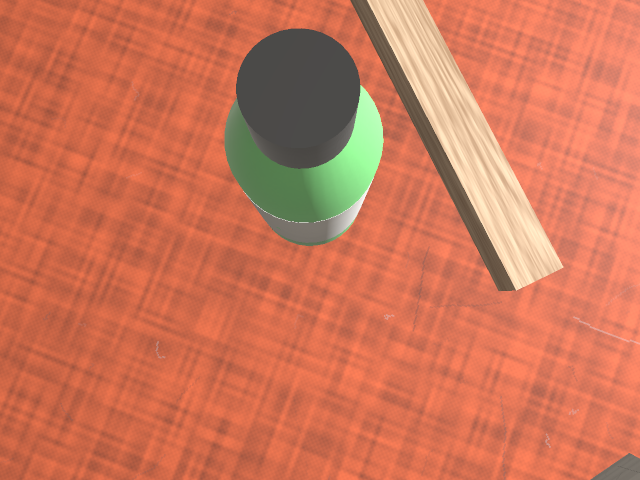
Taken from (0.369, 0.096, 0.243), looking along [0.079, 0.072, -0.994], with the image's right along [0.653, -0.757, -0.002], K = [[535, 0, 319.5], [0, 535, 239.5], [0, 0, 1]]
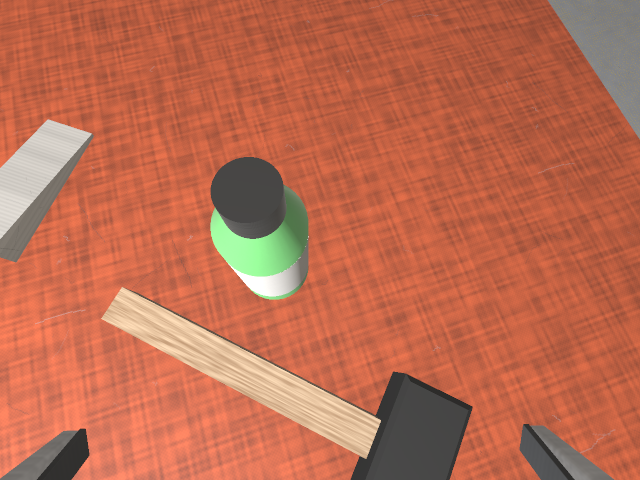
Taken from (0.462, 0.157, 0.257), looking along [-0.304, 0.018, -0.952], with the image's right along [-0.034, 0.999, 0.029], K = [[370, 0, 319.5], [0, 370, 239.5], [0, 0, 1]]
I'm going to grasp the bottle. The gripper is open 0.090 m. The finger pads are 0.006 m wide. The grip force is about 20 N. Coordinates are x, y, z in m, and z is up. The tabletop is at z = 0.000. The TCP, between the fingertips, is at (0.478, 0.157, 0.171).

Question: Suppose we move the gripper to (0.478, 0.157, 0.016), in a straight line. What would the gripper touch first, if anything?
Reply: The mallet
